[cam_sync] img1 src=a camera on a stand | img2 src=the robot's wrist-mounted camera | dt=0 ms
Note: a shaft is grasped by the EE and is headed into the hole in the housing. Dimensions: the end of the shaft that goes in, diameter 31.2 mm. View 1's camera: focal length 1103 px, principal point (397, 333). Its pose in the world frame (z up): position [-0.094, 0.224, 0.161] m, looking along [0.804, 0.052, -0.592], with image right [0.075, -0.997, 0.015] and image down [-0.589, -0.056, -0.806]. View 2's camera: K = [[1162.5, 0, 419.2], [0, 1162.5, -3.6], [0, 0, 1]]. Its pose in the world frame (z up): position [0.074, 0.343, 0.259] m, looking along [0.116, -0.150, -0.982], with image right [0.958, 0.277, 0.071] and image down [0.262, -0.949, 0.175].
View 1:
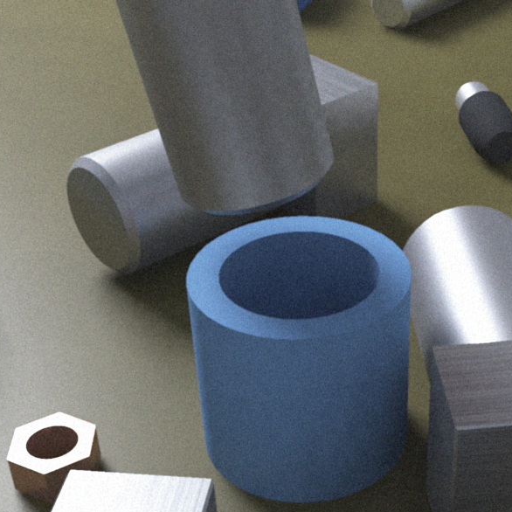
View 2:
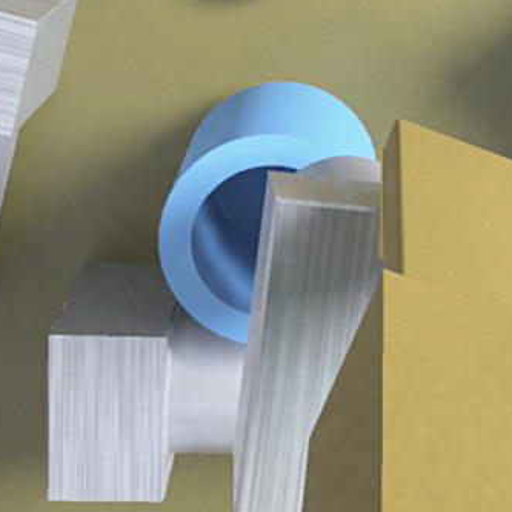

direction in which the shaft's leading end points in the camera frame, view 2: [-0.16, 0.02, 0.99]

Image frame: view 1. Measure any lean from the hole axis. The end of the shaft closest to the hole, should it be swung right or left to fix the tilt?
It should be swung left.

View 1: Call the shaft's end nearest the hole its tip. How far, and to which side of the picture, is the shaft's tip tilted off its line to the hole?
11° to the right
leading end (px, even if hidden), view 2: (344, 238)

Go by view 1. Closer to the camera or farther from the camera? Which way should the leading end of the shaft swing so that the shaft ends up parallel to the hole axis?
farther

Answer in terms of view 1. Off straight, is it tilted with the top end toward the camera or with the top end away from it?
Top away
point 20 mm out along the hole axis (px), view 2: (265, 284)
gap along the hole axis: 13 mm

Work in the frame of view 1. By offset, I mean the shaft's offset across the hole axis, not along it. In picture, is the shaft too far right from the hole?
No

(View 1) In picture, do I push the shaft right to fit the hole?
Yes

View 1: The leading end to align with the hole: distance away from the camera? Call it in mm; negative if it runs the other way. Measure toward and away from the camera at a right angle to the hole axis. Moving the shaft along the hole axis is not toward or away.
-14

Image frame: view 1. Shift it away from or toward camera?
Toward
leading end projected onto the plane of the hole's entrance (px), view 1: (263, 238)
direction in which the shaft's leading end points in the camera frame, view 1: [0.19, 0.82, 0.54]
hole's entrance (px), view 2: (271, 242)
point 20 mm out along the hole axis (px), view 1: (295, 182)
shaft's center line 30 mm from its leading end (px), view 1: (217, 35)
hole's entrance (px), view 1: (299, 272)
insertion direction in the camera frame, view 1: [-0.01, 0.81, 0.59]
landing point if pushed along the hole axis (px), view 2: (343, 213)
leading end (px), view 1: (259, 181)
